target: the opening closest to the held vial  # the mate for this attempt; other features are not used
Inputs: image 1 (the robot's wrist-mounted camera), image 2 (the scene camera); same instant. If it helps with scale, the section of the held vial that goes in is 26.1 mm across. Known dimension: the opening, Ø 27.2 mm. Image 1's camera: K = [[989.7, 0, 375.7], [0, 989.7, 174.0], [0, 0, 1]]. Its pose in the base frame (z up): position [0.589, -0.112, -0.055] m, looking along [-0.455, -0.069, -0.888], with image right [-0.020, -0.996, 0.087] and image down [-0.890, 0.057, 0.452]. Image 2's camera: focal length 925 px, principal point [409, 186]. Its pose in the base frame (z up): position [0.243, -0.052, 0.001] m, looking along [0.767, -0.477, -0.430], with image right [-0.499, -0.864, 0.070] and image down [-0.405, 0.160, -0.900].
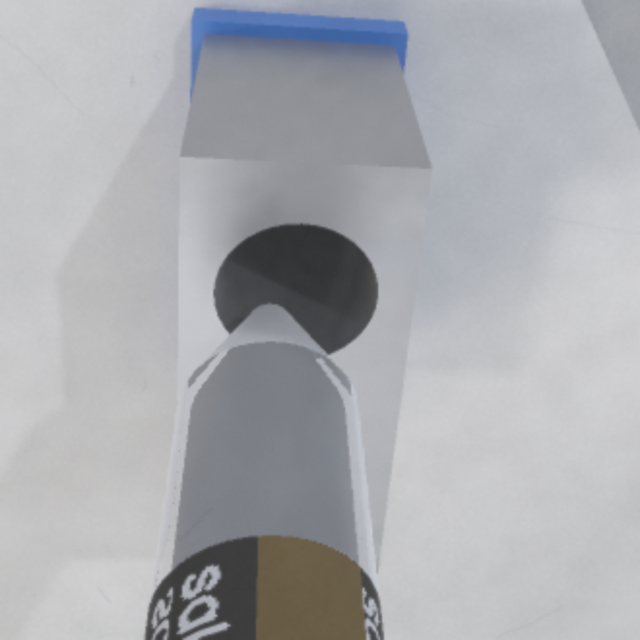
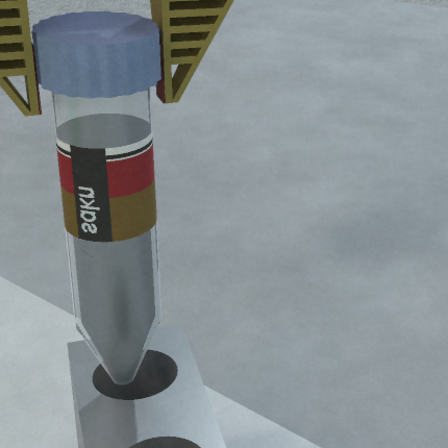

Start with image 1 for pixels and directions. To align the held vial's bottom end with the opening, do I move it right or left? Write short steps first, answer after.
Tip at [269, 320], opening at [296, 294]
Gap along the axis ≈ 1.8 mm
Pushed straight in, it lands at [269, 313]
Its miss has a component of 27.1 px left
Scale that way ≈ 6.06 px/mm
Offset = 27.1 / 6.06 = 4.5 mm
So: Right
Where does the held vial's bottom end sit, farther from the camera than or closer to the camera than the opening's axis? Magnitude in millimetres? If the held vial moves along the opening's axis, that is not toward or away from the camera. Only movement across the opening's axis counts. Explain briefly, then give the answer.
Image 1: tip at [269, 320], opening at [296, 294]
Image 2: tip at [123, 378], opening at [135, 373]
Let g be the gap along the axis, d the offset away from image 1's camera, and s the offset to the right in image 1
s ≈ -4.5 mm
In image 1 it looks 4.0 mm out along the axis: 0.56 g + 0.83 d + 0.02 s = 4.0
In image 2 it looks -1.1 mm out along the axis: 0.8 g - 0.59 d + 0.1 s = -1.1
Solving: g = 1.9 mm, d = 3.7 mm
So: 3.7 mm farther
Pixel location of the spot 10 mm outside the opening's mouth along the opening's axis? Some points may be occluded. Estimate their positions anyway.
[297, 330]
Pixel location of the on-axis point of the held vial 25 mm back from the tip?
[268, 422]
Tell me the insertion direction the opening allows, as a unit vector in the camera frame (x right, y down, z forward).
[-0.09, -0.45, 0.89]
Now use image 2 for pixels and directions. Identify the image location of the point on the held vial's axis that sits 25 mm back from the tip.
[118, 313]
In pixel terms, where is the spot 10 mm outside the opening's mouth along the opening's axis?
[133, 348]
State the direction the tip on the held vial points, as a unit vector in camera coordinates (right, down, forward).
[-0.07, 0.90, 0.43]
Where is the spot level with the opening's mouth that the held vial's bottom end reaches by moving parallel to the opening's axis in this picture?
[123, 383]
